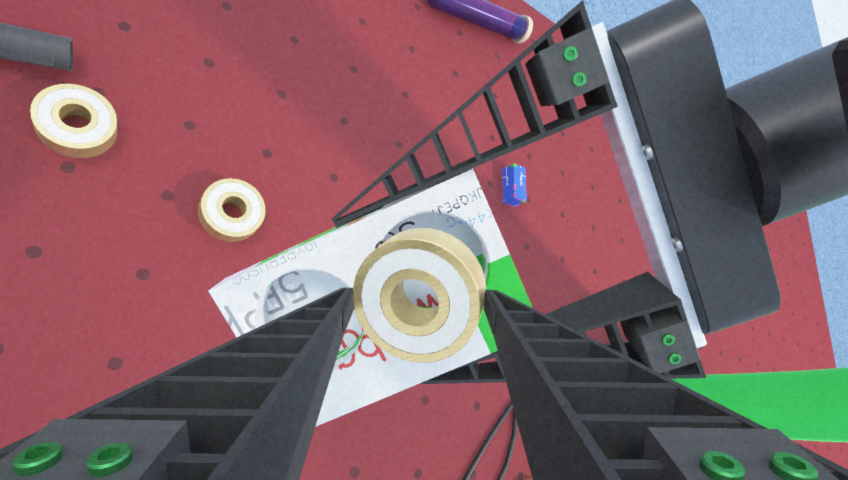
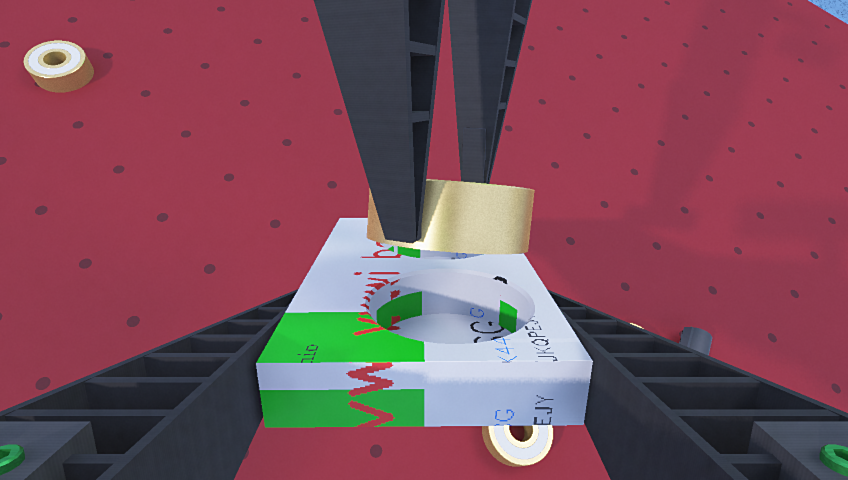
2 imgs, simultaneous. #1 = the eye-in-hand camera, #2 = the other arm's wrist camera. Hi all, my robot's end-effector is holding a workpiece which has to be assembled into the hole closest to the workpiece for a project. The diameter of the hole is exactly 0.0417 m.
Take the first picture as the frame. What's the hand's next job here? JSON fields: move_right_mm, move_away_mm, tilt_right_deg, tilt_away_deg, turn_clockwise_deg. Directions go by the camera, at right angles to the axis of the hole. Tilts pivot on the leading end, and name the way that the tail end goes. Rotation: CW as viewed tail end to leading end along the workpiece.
{"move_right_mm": 2.4, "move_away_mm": -1.8, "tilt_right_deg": 14, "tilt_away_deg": -1, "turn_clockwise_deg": 0}
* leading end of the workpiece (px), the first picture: (425,286)
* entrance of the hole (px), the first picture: (431,268)
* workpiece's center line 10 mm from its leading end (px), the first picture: (418,297)
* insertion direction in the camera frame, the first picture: [0.00, -0.25, 0.97]
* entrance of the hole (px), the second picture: (449,299)
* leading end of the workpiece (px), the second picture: (446,242)
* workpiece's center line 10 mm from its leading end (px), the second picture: (450,203)
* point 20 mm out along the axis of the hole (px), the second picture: (450,225)
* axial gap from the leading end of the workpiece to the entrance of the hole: 0.0147 m
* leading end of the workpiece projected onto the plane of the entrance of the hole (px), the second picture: (445,295)
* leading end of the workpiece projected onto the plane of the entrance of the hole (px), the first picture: (425,273)
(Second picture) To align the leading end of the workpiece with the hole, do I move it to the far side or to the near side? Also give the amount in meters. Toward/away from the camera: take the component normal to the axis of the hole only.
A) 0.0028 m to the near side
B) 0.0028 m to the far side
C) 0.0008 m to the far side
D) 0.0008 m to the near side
A
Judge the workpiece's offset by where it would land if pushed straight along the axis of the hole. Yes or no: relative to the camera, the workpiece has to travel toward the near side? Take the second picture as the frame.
Yes
